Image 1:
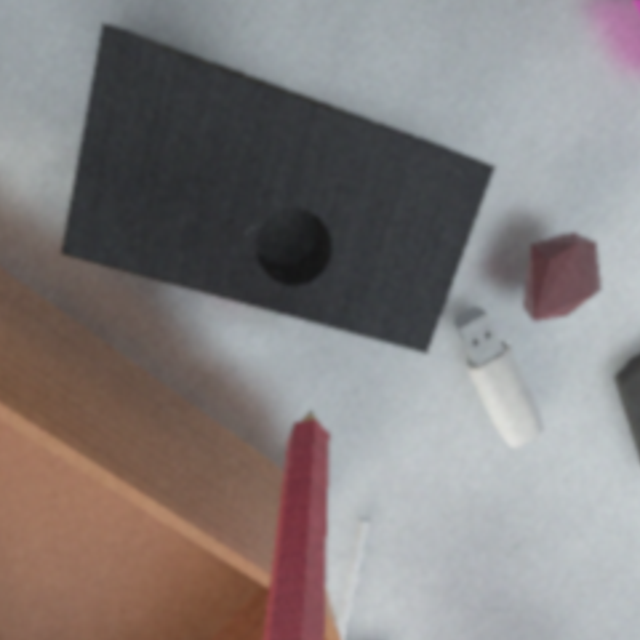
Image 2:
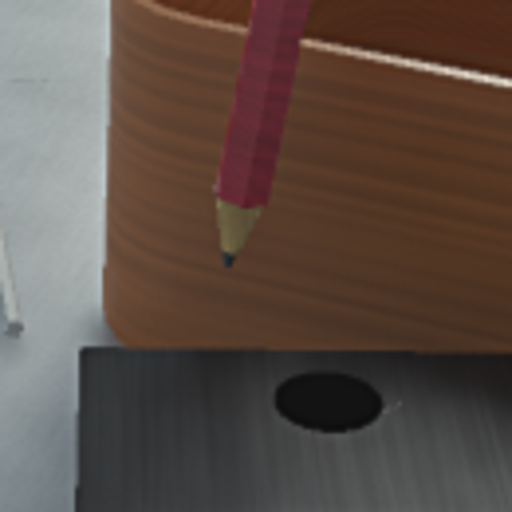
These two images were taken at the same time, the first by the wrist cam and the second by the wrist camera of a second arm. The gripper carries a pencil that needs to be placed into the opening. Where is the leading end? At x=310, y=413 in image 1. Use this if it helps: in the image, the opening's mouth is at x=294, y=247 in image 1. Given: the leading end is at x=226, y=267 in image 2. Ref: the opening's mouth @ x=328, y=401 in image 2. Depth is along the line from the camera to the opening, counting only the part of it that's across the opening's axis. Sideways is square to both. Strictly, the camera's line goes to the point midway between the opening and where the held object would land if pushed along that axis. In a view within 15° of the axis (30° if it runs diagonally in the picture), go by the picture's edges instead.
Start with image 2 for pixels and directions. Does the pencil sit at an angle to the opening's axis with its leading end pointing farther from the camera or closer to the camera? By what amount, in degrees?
6° closer
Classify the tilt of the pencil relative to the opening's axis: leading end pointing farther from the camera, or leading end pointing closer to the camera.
Closer
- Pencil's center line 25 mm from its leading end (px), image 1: x=306, y=469
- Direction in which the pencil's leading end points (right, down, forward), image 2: [-0.19, 0.95, 0.26]
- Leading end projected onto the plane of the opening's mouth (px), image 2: x=225, y=282
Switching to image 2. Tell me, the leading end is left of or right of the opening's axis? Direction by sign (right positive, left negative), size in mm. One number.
-16
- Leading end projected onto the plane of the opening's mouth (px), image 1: x=308, y=408
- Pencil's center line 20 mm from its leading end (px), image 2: x=251, y=144
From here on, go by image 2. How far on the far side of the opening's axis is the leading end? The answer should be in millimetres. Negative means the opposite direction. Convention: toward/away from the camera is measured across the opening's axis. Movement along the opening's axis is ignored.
31
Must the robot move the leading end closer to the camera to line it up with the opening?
Yes
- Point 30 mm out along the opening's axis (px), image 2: x=341, y=208
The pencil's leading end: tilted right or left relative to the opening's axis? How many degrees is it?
8° left
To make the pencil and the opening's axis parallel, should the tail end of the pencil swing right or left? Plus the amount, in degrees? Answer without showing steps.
8° left
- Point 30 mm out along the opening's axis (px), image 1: x=316, y=285
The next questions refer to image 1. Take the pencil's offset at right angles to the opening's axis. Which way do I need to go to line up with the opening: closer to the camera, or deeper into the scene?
Closer to the camera.
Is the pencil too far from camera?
Yes
